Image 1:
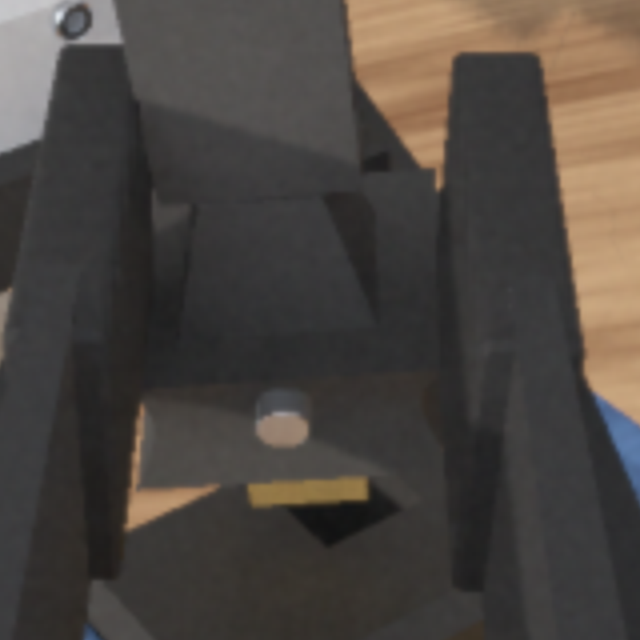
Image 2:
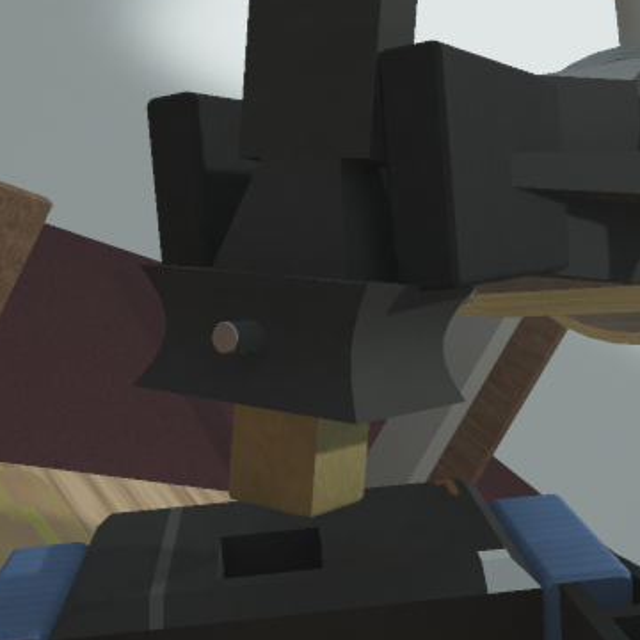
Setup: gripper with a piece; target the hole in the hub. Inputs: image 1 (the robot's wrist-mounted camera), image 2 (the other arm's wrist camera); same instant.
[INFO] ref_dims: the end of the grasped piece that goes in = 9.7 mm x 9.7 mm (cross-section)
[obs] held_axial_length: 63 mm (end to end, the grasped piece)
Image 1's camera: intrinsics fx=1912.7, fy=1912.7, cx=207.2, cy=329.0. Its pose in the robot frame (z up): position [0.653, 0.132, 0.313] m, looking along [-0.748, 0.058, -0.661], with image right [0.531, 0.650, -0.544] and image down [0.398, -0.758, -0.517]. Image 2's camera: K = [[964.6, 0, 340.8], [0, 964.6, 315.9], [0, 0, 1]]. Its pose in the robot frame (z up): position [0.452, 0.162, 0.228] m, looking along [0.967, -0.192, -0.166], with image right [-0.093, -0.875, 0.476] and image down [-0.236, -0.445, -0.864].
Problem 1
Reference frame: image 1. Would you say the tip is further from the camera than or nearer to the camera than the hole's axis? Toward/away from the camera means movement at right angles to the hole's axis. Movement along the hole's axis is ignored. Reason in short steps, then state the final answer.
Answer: Image 1: tip at (310, 460), hole at (341, 492)
Image 2: tip at (296, 499), hole at (270, 551)
Let g be the gap along the axis, d the offset away from image 1's camera, and s the offset to the right in image 1
s ≈ -2.5 mm
In image 1 it looks 2.8 mm out along the axis: 0.76 g + 0.65 d + 0.01 s = 2.8
In image 2 it looks 4.7 mm out along the axis: 0.92 g - 0.32 d + 0.23 s = 4.7
Solving: g = 5.2 mm, d = -1.7 mm
Final answer: Nearer
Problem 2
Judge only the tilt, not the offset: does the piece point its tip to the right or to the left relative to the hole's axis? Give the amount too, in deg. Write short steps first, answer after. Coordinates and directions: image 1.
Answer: Tip at (310, 460)
30 mm back along its center line: (266, 199)
If it were straight, that would be at (294, 157)
The difference has a component of 29.0 px to the left
At about 13.31 px/mm, that's 29.0 / 13.31 = 2.2 mm
Its tail end leans asin(2.2 / 30) = 4° that way, so its tip points to the right
Final answer: 4° right
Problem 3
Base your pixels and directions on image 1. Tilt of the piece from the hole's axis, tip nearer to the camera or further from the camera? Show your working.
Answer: If it were straight, the piece would be seen about 50° from end-on
It's seen about 41° from end-on
Its tail end leans 50 - 41 = 9° nearer to the camera, so its tip points further from the camera
Final answer: Further
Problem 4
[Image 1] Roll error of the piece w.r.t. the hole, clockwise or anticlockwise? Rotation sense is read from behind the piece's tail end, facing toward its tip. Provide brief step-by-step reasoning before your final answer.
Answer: Across its tip, its midline runs from (256, 464) to (363, 457)
Matched to the hole, that would run from (266, 487) to (353, 434)
So it's rolled about 36° clockwise
Final answer: Clockwise
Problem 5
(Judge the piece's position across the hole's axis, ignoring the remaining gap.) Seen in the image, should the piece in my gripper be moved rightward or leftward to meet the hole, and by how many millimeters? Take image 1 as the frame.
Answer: Rightward, 2.5 mm
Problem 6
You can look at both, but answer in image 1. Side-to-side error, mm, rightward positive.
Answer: -2.5 mm
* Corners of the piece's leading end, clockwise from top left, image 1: (258, 423), (363, 417), (364, 499), (255, 506)
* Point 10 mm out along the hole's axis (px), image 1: (337, 402)
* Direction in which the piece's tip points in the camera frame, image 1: [0.15, 0.69, 0.71]
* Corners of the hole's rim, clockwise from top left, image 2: (220, 537), (318, 527), (325, 568), (216, 579)
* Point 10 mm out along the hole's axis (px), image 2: (261, 455)
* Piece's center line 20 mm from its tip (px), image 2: (311, 298)
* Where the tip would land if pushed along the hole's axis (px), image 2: (300, 548)
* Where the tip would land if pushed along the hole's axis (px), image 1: (312, 506)
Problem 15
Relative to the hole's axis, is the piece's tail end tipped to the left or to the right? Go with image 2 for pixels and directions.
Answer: Right
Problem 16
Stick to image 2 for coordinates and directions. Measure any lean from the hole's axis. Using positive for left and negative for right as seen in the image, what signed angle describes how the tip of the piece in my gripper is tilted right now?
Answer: 9°
